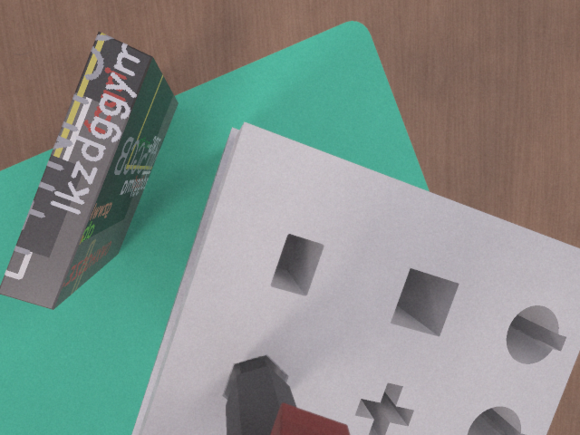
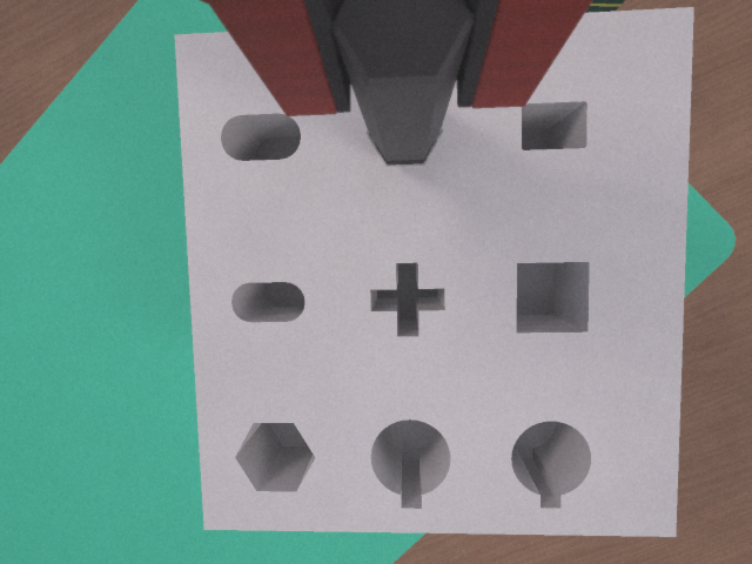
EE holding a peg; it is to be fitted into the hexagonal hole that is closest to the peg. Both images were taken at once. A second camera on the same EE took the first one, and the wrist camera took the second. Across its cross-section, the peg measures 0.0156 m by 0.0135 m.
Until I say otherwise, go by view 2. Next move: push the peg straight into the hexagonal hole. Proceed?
Yes. It's lined up and straight, so guide it straight in.
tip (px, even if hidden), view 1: (257, 394)
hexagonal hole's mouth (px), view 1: (256, 385)
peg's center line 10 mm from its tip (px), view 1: (263, 422)
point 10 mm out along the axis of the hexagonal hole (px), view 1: (261, 411)
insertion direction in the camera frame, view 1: [-0.20, -0.12, 0.97]
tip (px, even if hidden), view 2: (404, 127)
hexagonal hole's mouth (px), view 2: (404, 131)
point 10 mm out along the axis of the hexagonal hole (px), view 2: (404, 120)
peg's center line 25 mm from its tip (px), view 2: (403, 91)
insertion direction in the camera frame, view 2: [0.06, -0.09, 0.99]
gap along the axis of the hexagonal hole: 3.7 mm
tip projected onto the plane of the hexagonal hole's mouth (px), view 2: (404, 131)
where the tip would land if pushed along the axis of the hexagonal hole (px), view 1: (256, 385)
